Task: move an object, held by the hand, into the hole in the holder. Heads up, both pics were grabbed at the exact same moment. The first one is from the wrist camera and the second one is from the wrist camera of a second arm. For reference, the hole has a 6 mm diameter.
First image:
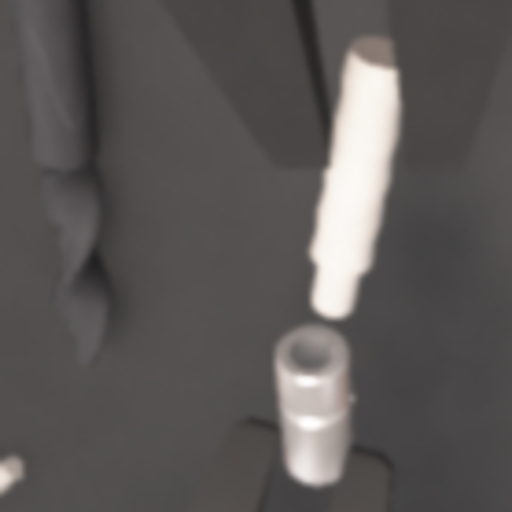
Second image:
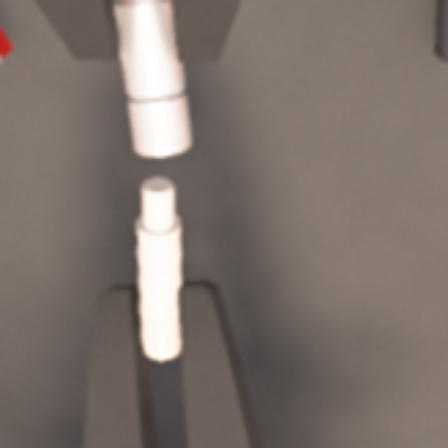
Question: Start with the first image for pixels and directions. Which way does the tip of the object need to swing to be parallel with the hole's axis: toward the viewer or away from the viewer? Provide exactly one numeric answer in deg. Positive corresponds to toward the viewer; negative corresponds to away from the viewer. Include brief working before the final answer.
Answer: Tip at [332, 304]
30 mm back along its center line: [371, 105]
If it were straight, that would be at [324, 135]
The difference has a component of 35.8 px away from the viewer
At about 6.14 px/mm, that's 35.8 / 6.14 = 5.8 mm
Its rear end leans asin(5.8 / 30) = 11° that way, so its tip points toward the viewer
Final answer: -11
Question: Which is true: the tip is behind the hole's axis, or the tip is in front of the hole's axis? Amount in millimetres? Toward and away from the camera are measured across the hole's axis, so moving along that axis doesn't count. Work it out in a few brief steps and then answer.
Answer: The first image: tip at [332, 304], hole at [312, 352]
The second image: tip at [157, 185], hole at [163, 147]
Let g be the gap along the axis, d the offset away from the first image's camera, and s the offset to the right in the first image
s ≈ 2.9 mm
In the first image it looks 6.0 mm out along the axis: 0.61 g + 0.79 d - 0.01 s = 6.0
In the second image it looks 6.4 mm out along the axis: 0.96 g - 0.26 d - 0.12 s = 6.4
Solving: g = 7.5 mm, d = 1.8 mm
Final answer: 1.8 mm behind
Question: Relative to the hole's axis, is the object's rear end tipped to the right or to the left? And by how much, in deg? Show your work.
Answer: Tip at [332, 304]
30 mm back along its center line: [371, 105]
If it were straight, that would be at [324, 135]
The difference has a component of 50.1 px to the right
At about 8.84 px/mm, that's 50.1 / 8.84 = 5.7 mm
Its rear end leans asin(5.7 / 30) = 11° that way, so its tip points to the left
Final answer: 11° right
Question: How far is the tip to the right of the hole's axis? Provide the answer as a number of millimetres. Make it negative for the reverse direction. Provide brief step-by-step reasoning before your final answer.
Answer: Tip at [332, 304], hole at [312, 352]
Gap along the axis ≈ 7.5 mm
Pushed straight in, it lands at [334, 339]
Its miss has a component of 22.5 px to the right
Scale that way ≈ 7.66 px/mm
Offset = 22.5 / 7.66 = 2.9 mm
Final answer: 2.9
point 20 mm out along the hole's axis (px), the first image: [305, 251]
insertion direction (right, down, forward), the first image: [-0.10, 0.60, 0.79]
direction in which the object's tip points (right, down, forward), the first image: [-0.25, 0.74, 0.62]
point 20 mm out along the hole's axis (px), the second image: [177, 256]
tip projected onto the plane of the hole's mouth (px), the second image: [152, 144]
